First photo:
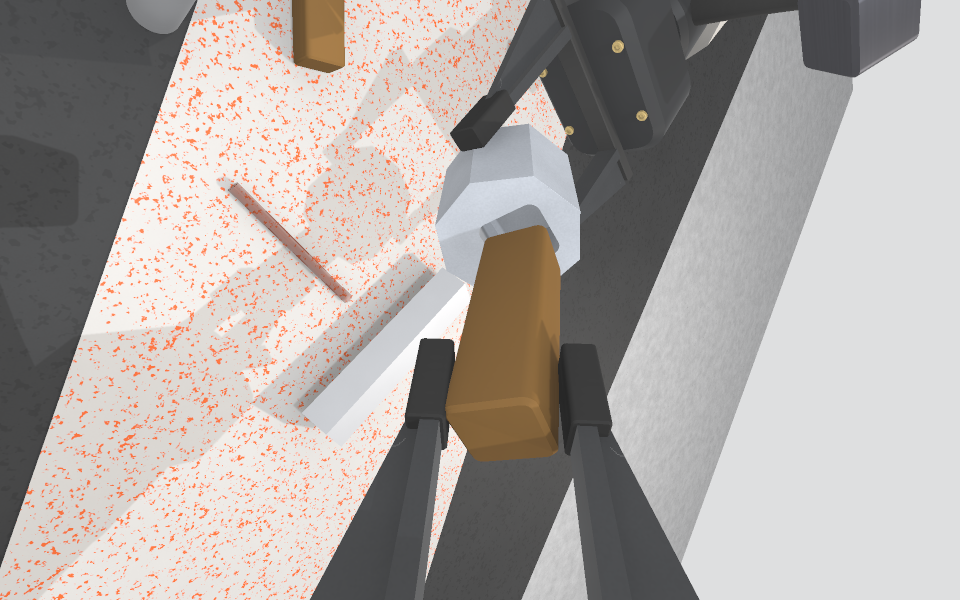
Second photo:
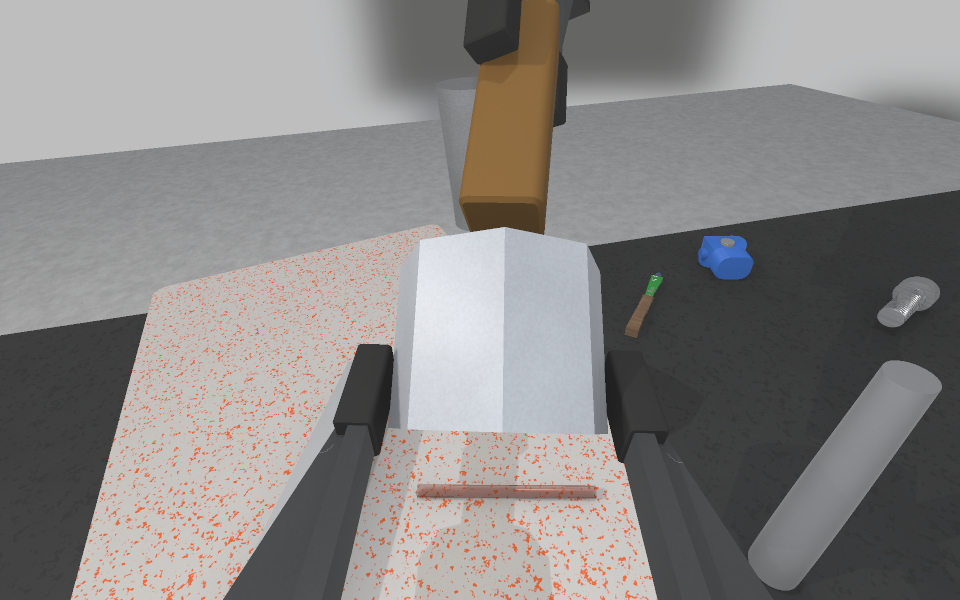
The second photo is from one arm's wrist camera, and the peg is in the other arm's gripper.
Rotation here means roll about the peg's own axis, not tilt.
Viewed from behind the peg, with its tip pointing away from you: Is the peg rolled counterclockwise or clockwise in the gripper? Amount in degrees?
Counterclockwise, 21.7 deg
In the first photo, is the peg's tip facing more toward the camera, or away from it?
Away
